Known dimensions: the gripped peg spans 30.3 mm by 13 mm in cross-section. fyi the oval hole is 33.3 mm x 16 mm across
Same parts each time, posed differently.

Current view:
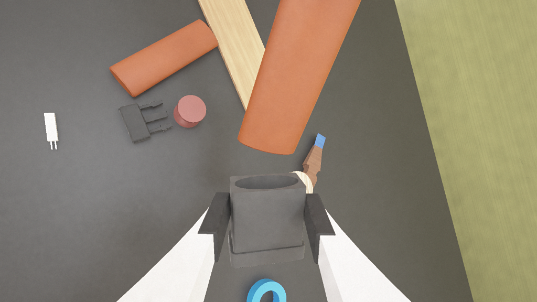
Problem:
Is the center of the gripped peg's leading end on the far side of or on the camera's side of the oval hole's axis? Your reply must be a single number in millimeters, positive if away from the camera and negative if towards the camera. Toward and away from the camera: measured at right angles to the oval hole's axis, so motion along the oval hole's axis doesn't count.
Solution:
5

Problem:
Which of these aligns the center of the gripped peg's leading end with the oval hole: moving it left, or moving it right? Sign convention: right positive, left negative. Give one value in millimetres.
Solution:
1

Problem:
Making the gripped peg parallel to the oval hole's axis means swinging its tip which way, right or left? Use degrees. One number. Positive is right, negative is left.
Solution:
16.9

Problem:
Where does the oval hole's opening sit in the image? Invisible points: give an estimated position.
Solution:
[267, 181]

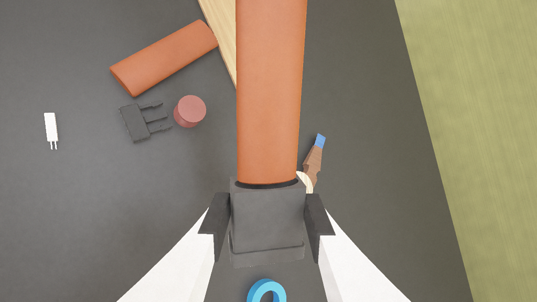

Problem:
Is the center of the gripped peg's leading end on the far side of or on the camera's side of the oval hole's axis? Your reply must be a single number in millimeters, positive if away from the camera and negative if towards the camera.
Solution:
0

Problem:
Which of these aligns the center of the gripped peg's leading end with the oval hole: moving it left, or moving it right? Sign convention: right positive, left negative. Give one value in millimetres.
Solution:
0

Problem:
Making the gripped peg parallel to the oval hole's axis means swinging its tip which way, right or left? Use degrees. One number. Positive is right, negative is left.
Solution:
0.0

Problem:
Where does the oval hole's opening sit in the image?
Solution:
[267, 181]

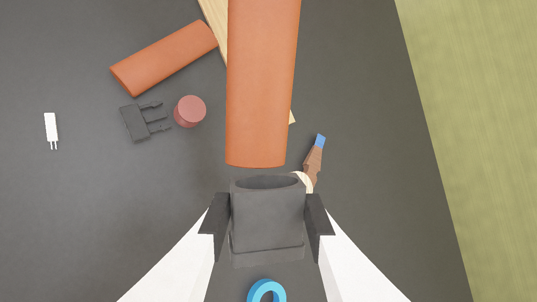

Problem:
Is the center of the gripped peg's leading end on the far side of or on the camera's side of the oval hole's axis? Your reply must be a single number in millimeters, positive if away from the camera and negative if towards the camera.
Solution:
2

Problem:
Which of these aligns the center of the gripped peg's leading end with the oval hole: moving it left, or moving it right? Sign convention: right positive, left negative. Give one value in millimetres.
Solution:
6

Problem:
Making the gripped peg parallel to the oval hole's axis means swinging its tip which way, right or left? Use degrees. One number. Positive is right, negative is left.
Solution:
2.5

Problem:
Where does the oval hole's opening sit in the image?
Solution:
[267, 181]

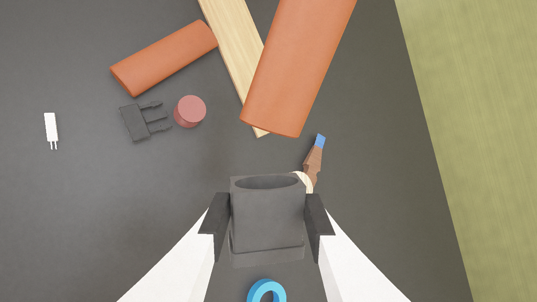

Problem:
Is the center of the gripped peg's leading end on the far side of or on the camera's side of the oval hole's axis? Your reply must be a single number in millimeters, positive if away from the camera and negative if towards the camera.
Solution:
-3

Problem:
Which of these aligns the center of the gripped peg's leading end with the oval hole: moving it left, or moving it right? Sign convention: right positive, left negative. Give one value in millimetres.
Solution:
0

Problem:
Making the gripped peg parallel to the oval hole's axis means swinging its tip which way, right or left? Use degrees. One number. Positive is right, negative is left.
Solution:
19.1

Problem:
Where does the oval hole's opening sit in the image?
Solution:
[267, 181]

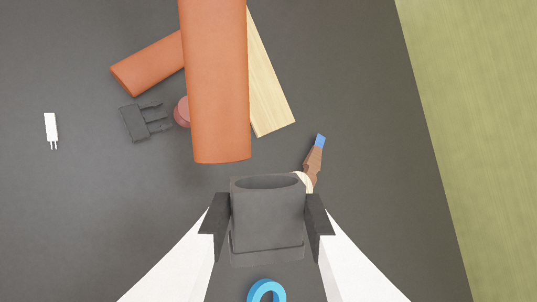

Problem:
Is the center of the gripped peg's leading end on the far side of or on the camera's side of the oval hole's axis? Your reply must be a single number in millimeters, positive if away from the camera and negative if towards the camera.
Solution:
13

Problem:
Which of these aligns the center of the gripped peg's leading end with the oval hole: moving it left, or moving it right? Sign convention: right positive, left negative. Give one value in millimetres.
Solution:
23

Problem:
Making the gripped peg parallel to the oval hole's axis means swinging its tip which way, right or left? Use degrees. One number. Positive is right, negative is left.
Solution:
-2.1

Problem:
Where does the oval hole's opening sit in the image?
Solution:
[267, 181]

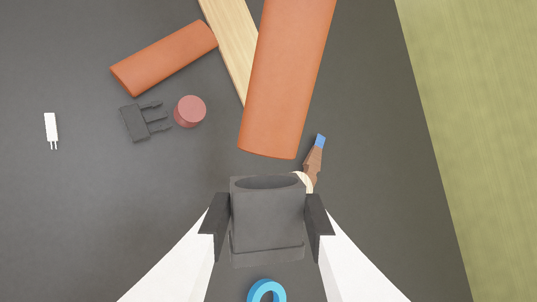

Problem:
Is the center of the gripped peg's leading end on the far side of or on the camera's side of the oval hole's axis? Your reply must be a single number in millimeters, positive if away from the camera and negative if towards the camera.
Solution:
4

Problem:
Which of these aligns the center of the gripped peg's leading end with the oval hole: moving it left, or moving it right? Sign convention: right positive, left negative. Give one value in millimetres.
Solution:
1

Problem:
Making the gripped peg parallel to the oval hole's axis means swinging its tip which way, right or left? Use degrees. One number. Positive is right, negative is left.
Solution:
10.8

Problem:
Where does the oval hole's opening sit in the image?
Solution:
[267, 181]
